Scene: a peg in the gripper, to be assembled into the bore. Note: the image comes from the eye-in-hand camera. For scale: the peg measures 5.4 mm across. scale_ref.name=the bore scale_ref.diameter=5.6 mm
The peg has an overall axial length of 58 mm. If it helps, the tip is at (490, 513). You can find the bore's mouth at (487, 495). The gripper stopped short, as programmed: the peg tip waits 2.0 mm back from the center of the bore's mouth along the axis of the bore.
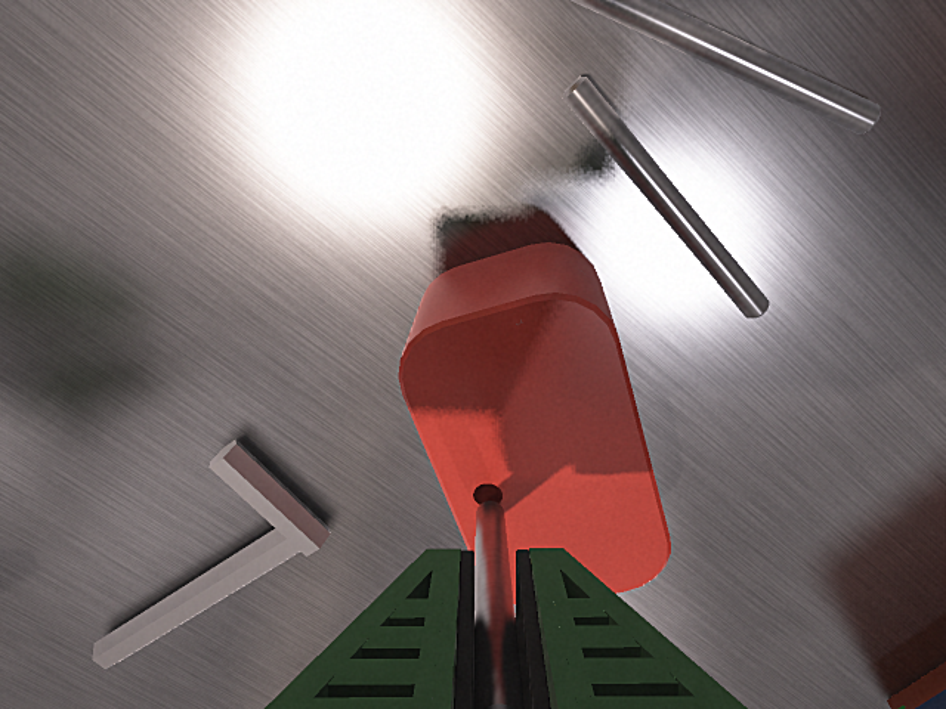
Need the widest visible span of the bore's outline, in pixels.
30
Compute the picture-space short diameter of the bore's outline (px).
24
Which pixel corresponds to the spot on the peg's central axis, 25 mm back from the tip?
(493, 577)
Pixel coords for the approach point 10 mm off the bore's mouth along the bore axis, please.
(485, 531)
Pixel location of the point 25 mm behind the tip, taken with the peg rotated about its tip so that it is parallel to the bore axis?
(483, 620)
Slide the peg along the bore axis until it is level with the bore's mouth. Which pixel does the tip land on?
(490, 506)
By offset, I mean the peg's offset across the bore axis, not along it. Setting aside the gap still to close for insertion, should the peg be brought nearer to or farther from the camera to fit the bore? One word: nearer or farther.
nearer
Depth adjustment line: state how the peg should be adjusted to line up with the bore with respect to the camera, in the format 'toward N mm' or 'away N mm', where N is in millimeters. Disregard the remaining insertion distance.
toward 2 mm
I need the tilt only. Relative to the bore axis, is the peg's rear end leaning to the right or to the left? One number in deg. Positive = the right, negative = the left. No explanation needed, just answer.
+2
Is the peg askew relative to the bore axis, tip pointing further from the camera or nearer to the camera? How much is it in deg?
18° further
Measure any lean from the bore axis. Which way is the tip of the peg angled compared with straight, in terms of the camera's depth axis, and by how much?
Away from the camera, 18°
